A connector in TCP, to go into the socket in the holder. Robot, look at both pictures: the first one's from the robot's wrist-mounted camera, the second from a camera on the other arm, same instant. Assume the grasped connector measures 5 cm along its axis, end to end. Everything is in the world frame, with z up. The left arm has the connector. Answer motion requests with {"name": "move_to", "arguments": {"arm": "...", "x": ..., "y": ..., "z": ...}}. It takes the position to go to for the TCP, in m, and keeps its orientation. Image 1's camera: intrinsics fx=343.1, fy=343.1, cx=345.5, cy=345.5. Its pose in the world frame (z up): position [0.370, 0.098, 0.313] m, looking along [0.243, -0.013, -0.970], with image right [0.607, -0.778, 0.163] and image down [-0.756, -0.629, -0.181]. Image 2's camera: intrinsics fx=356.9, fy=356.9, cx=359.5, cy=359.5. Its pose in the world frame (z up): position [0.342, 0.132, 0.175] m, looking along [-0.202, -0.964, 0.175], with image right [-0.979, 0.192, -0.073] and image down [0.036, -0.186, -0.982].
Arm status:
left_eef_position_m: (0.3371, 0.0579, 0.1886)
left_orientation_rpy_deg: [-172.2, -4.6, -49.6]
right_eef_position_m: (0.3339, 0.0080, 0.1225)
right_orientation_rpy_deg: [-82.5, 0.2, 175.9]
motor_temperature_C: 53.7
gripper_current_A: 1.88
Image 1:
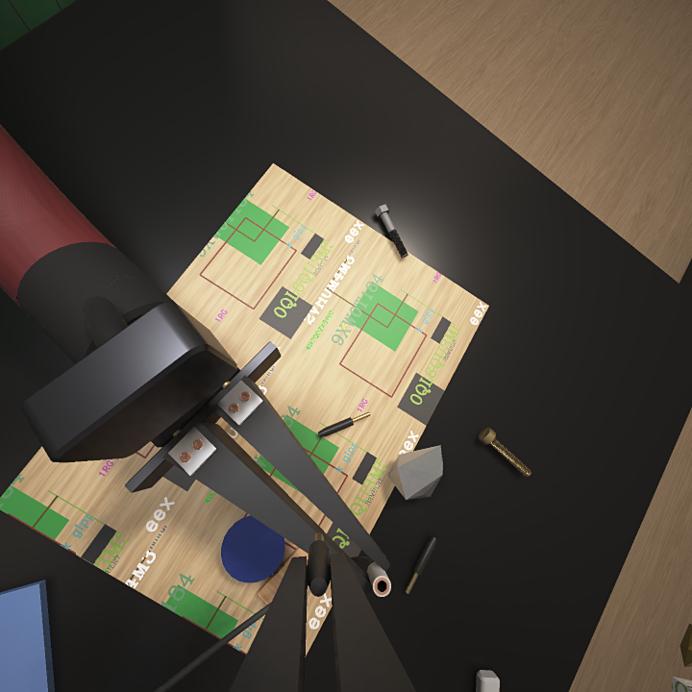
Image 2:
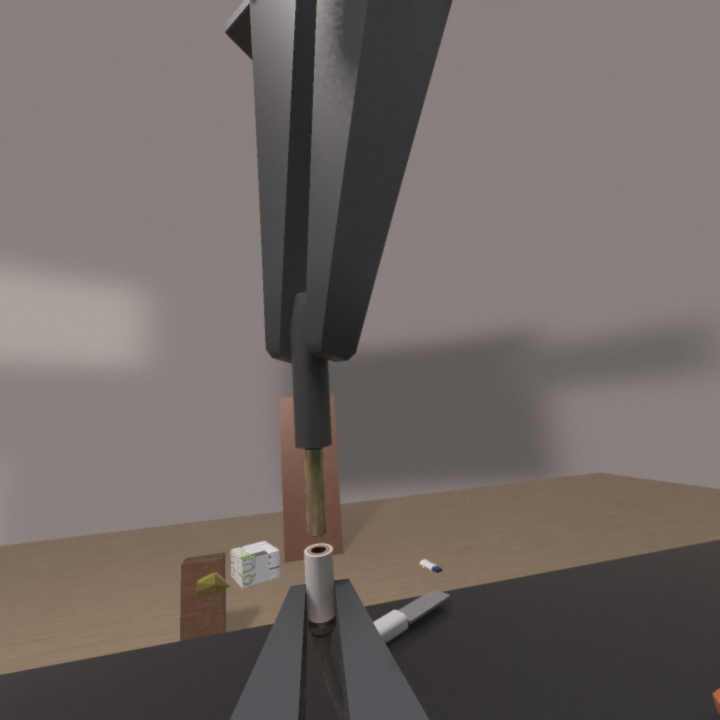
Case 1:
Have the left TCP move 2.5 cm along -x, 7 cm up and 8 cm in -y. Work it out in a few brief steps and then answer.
Now at (0.3371, 0.0579, 0.1886)
Move by (-0.0250, -0.0800, 0.0700)
x: 0.3371 - 0.0250 = 0.3121
y: 0.0579 - 0.0800 = -0.0221
z: 0.1886 + 0.0700 = 0.2586
=> {"name": "move_to", "arguments": {"arm": "left", "x": 0.3121, "y": -0.0221, "z": 0.2586}}
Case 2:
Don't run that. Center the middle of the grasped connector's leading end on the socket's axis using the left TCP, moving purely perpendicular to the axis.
{"name": "move_to", "arguments": {"arm": "left", "x": 0.3344, "y": 0.0175, "z": 0.1931}}
